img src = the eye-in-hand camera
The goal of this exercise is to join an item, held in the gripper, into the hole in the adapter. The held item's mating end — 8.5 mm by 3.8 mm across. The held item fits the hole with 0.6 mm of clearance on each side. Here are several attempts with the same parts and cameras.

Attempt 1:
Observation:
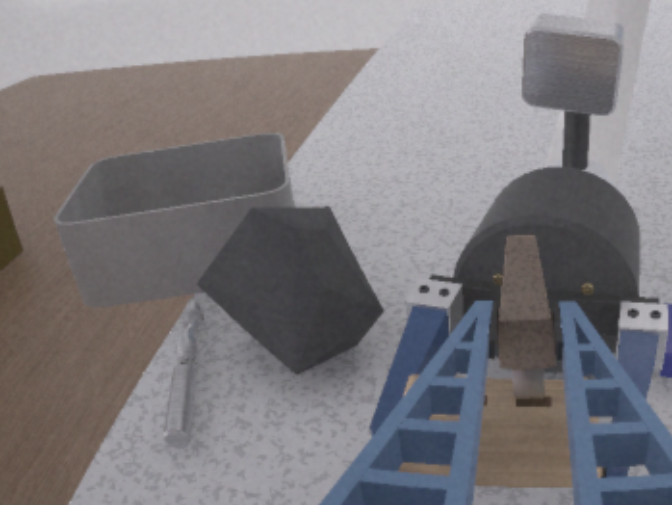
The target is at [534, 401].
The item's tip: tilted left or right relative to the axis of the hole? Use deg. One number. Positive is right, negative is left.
4
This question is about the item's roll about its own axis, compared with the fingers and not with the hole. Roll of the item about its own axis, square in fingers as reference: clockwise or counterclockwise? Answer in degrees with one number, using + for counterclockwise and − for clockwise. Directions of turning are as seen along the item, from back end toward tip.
-1
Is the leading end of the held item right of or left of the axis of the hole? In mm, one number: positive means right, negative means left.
-1

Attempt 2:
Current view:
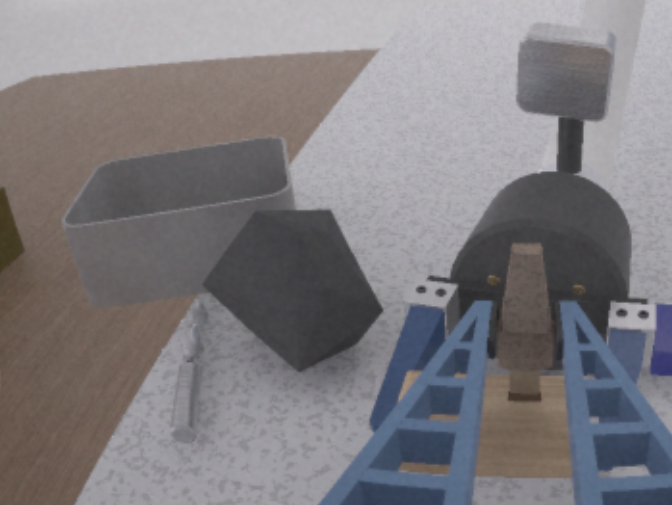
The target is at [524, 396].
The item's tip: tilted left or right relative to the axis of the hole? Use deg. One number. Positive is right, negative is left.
0
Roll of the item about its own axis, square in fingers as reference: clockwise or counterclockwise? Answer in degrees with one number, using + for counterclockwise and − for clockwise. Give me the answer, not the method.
0
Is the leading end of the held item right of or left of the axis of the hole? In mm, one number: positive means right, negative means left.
0

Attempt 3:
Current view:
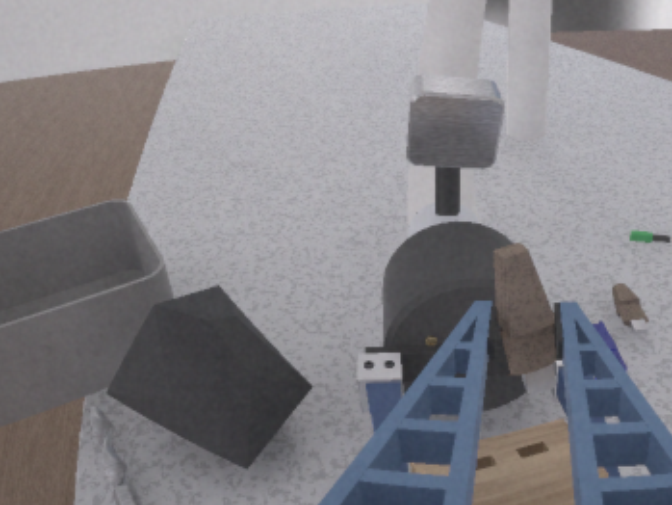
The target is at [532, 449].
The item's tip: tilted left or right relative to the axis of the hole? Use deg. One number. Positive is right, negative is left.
11
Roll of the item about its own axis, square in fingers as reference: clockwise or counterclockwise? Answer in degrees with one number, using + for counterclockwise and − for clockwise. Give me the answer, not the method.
22
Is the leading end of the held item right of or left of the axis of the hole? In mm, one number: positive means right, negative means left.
2

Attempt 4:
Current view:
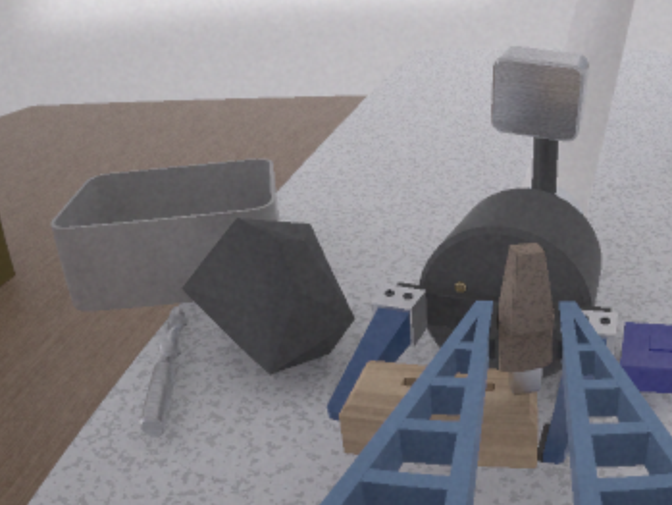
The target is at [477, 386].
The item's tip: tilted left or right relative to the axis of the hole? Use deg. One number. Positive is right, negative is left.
1
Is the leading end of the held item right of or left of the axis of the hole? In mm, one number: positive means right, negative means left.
14

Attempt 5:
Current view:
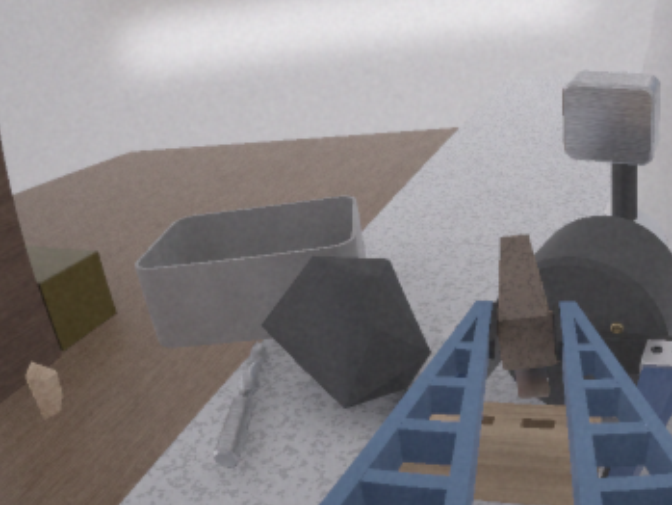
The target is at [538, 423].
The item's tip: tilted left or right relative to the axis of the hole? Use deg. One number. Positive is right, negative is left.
5
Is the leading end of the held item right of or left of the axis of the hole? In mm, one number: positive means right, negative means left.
-1
